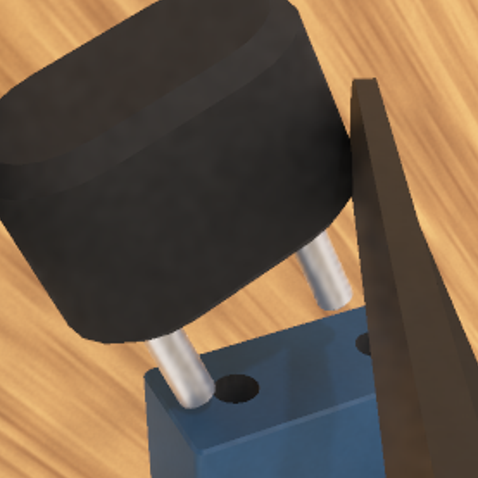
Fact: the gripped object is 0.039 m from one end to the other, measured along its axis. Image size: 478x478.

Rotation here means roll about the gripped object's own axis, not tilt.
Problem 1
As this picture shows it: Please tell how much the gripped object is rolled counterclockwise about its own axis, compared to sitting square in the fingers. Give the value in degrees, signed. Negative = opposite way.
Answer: 29
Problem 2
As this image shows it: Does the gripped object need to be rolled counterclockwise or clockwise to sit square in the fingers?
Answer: clockwise
